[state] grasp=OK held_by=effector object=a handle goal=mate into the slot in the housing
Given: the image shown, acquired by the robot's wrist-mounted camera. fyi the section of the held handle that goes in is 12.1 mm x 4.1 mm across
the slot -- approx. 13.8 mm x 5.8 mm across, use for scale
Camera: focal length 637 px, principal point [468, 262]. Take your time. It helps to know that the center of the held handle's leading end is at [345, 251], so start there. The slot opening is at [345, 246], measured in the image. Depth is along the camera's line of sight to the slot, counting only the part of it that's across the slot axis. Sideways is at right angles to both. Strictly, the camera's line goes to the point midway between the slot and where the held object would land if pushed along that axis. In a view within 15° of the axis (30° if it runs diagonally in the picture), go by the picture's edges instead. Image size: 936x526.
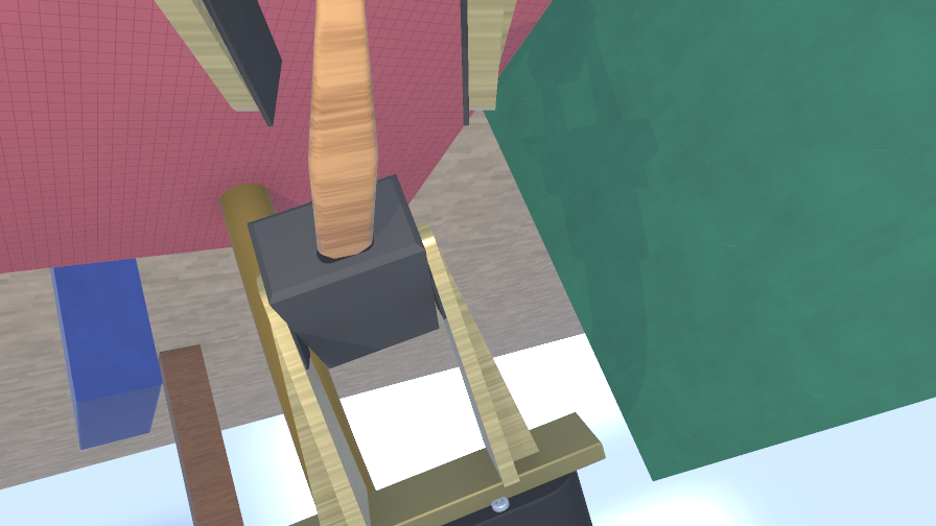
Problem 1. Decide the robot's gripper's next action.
Tilt the handle's back end 10° left, pivoting on its leading end. Twist it 3° counterclockwise, as seen from its back end. Shift the handle 3 mm farther from the camera. Then guide it straight in.
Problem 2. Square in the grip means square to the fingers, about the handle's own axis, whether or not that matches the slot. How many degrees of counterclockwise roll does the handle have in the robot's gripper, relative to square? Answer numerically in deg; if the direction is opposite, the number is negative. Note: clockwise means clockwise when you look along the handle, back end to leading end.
18
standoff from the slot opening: 4 mm
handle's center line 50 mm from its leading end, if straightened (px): [284, 121]
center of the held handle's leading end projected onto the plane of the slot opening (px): [349, 258]
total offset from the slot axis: 3 mm
